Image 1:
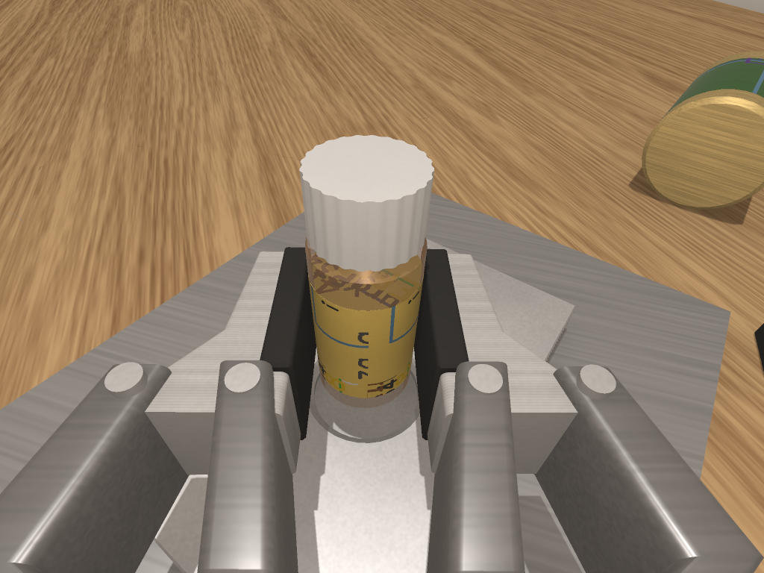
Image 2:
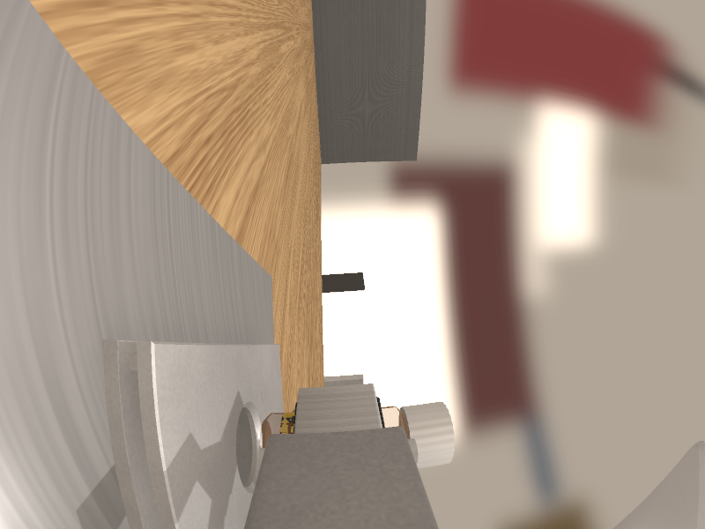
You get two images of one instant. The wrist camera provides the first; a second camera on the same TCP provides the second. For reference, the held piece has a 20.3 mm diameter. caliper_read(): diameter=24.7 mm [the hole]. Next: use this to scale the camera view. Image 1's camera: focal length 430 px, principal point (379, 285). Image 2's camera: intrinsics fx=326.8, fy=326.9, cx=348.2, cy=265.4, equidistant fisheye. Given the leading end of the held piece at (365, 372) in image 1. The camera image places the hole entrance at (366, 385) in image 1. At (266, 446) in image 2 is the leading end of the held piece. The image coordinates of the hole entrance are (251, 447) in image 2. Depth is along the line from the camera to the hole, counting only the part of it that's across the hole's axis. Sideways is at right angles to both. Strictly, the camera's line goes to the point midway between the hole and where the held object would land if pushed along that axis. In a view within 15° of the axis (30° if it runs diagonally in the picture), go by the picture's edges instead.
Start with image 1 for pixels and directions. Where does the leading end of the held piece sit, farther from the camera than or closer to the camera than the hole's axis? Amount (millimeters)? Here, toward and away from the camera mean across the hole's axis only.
0 mm
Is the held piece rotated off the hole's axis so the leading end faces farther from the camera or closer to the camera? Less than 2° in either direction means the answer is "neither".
neither
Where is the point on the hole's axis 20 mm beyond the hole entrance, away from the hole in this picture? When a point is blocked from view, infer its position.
(367, 331)
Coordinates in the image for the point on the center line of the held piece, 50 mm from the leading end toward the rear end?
(367, 177)
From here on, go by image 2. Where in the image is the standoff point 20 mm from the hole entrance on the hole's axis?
(318, 447)
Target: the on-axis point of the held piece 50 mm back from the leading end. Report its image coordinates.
(437, 433)
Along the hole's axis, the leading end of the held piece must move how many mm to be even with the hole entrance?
5 mm
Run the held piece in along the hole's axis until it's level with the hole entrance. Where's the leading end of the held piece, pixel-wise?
(251, 445)
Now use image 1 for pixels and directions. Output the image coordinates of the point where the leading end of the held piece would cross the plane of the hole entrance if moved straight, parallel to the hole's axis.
(364, 383)
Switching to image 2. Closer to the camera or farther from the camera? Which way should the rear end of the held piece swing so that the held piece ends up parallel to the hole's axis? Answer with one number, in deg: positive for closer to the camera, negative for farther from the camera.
0
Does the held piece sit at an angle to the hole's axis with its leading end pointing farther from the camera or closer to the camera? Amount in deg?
0°
